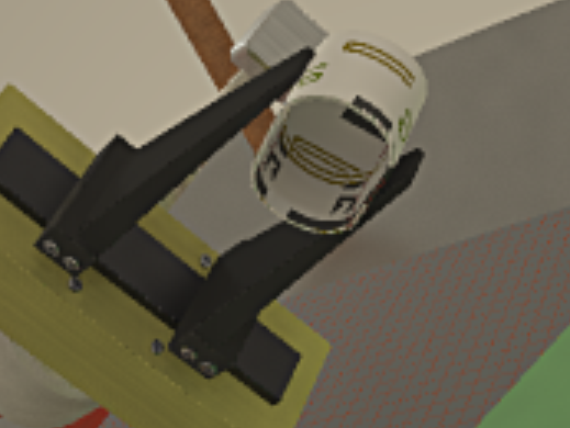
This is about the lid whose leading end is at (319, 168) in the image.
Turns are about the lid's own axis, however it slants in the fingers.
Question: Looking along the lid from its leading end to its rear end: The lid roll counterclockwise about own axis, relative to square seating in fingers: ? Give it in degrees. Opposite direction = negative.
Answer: 18

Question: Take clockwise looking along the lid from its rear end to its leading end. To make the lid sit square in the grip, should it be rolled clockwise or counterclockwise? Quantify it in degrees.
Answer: Counterclockwise, 18°
